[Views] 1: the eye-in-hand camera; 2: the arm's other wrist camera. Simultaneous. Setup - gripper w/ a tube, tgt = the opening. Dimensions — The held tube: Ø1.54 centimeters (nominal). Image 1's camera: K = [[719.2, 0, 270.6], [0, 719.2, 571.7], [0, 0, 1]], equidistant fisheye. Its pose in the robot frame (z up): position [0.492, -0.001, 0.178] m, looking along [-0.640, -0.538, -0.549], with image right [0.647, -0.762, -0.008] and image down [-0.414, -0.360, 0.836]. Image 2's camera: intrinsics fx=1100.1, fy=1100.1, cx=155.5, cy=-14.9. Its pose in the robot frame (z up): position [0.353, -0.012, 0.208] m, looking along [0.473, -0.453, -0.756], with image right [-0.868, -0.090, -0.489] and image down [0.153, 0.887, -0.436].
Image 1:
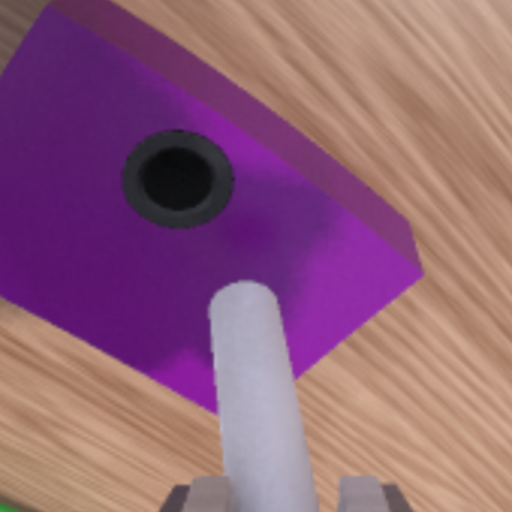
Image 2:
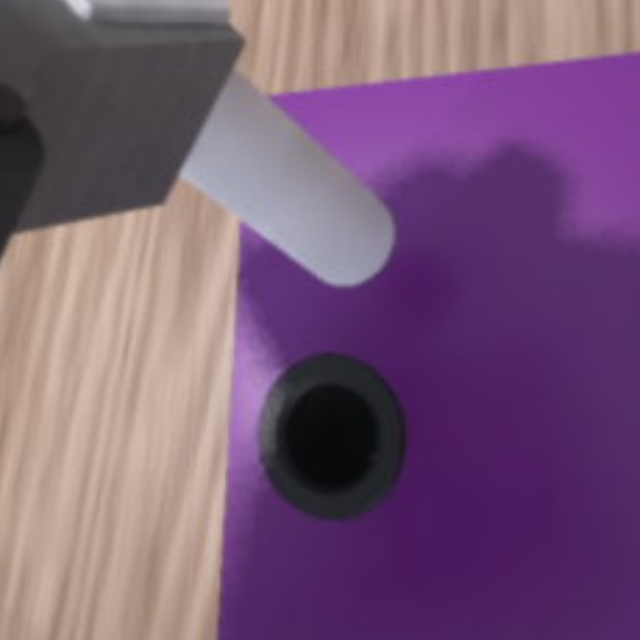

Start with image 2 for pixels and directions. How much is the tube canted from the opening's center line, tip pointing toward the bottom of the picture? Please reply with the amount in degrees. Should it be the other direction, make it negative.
2.9

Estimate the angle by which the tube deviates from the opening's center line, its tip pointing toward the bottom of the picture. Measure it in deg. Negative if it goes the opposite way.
2.9

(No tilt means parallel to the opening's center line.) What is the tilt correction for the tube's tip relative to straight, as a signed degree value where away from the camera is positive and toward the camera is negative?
+6.3°

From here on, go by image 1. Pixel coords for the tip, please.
(243, 309)

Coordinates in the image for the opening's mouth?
(176, 182)

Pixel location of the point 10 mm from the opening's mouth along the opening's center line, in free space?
(171, 202)

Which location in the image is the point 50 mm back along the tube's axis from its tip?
(268, 476)

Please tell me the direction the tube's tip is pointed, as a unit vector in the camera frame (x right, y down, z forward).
[-0.11, -0.83, 0.54]

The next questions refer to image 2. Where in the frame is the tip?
(347, 237)

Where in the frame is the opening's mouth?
(327, 433)

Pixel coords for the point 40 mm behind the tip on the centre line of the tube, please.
(219, 131)

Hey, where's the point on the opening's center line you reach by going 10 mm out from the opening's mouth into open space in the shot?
(303, 425)

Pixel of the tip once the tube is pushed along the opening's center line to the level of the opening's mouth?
(382, 262)

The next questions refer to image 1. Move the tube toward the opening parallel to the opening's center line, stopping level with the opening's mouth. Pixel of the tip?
(246, 271)
